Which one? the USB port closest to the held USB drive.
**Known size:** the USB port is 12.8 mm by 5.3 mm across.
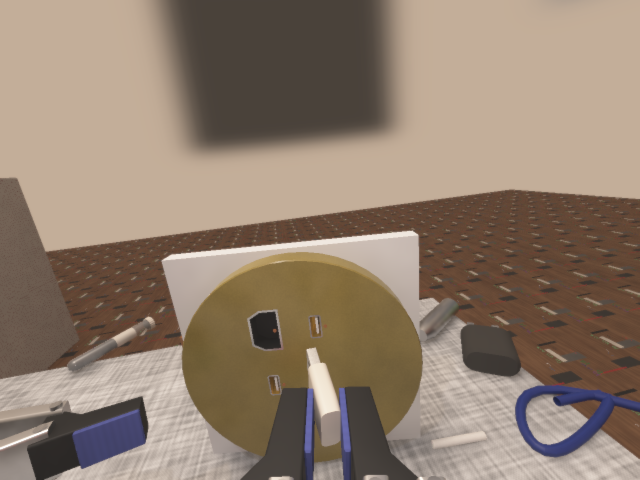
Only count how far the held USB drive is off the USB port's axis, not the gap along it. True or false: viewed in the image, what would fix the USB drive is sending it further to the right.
True

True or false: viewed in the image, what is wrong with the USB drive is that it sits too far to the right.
False

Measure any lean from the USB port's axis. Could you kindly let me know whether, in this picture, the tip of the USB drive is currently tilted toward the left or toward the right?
The tip is tilted toward the left.

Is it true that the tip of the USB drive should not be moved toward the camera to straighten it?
Yes
